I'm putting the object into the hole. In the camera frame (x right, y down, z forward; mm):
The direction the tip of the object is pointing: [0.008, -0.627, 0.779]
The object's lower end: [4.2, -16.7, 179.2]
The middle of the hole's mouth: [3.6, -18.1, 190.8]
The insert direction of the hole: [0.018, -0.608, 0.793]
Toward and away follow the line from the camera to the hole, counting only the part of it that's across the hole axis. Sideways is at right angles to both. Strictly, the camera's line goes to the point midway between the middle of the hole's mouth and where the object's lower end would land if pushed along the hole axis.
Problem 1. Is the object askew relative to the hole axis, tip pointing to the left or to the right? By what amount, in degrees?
1° left

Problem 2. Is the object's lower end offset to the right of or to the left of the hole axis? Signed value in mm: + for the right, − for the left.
0.9

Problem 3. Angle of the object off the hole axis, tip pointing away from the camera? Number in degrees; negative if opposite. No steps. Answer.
-1

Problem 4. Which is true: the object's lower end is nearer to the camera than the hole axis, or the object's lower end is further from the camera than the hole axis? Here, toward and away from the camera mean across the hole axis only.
Nearer
